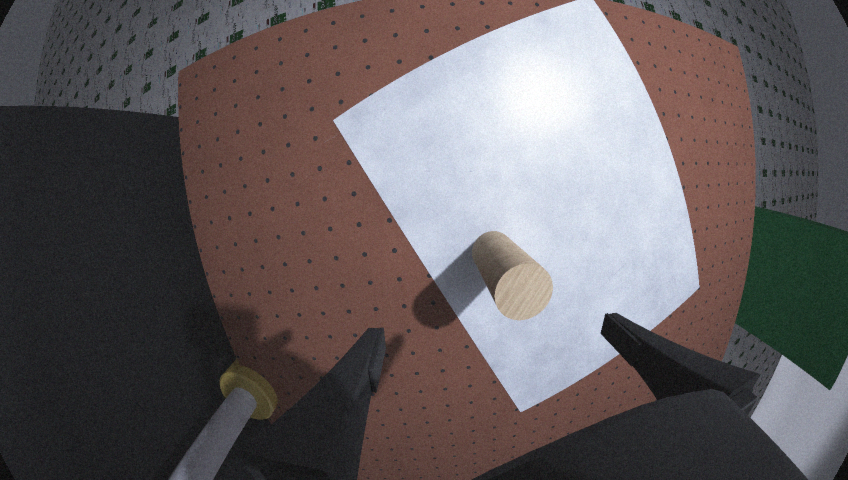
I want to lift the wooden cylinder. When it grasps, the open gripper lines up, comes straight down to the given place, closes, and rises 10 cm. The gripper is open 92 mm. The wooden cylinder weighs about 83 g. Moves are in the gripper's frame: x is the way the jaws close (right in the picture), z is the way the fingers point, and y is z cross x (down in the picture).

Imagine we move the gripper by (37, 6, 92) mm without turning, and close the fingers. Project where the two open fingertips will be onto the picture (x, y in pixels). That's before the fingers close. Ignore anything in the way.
(457, 271) and (578, 266)

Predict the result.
It's held firmly, and lifts cleanly.

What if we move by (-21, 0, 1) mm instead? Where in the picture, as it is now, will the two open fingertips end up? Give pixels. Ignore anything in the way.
(334, 335) and (560, 327)

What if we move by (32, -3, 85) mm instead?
(451, 261) and (578, 257)
